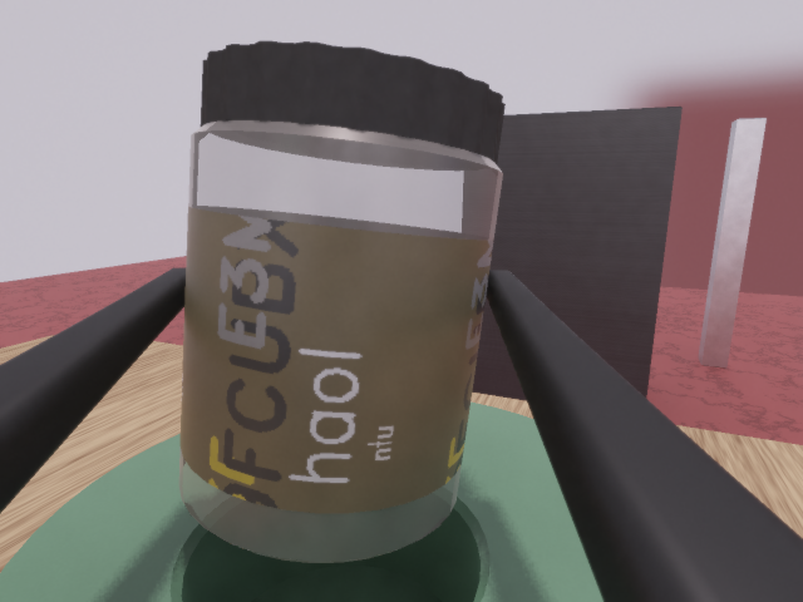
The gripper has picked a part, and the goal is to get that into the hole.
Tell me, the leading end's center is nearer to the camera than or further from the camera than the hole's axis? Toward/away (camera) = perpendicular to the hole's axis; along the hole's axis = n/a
further
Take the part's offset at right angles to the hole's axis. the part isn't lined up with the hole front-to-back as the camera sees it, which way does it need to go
forward, toward the camera
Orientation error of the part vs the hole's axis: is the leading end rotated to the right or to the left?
left
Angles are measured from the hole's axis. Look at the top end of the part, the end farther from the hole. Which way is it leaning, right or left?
Right
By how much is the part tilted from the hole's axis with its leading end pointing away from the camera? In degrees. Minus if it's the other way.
-1
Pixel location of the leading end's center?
(324, 475)
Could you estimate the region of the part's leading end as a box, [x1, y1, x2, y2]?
[189, 421, 448, 562]
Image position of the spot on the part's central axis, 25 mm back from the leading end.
(333, 378)
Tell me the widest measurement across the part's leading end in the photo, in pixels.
259
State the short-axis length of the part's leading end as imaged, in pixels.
140
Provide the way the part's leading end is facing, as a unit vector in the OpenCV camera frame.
[-0.11, 0.98, 0.18]
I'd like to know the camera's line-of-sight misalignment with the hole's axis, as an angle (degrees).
52
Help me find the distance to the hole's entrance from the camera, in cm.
13.2 cm
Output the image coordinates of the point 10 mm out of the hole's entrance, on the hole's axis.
(335, 505)
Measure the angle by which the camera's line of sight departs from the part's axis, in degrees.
60
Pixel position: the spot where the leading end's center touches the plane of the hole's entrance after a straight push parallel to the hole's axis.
(325, 522)
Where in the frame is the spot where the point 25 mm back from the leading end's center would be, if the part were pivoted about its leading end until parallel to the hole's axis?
(321, 379)
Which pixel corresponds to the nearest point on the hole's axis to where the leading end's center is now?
(335, 493)
